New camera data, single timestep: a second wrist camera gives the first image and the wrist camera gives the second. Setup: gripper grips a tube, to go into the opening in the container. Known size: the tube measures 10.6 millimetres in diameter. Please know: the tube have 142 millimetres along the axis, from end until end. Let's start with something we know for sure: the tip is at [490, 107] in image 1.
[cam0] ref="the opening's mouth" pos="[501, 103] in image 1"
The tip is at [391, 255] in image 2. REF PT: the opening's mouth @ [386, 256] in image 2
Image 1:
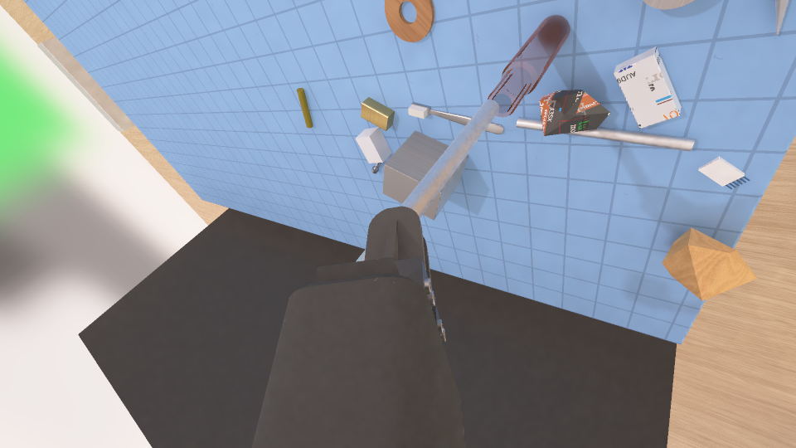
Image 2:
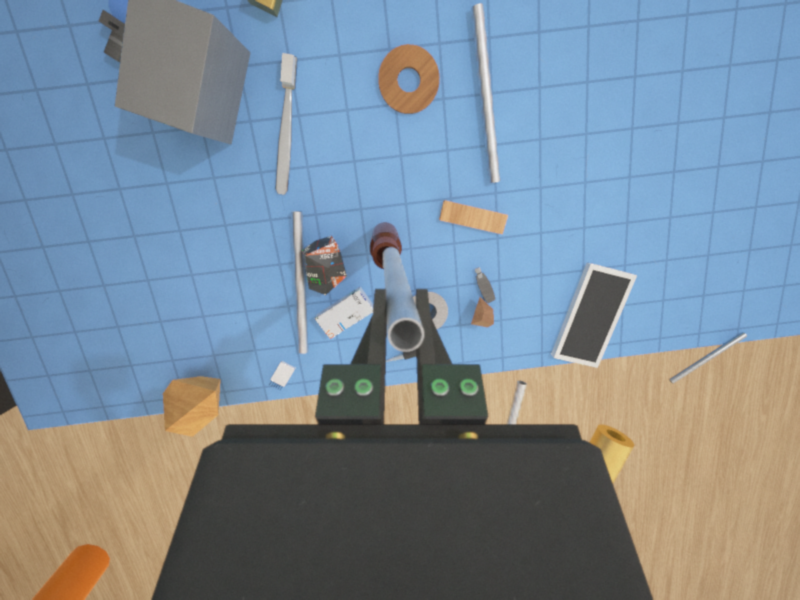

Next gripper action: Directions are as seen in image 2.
Shift the tube 3 mm left and 2 mm down in the image. Then push it straight in.

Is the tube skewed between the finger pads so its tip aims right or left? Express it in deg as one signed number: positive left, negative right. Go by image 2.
3.0
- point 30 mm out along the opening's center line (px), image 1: [483, 128]
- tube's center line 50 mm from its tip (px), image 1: [455, 153]
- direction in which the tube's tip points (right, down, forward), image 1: [0.53, -0.67, 0.52]
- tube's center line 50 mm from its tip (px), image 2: [394, 271]
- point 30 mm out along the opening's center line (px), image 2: [386, 264]
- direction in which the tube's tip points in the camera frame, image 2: [-0.05, -0.27, 0.96]
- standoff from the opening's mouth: 12 mm
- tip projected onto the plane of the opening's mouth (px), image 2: [390, 252]
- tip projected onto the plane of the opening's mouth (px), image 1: [497, 98]
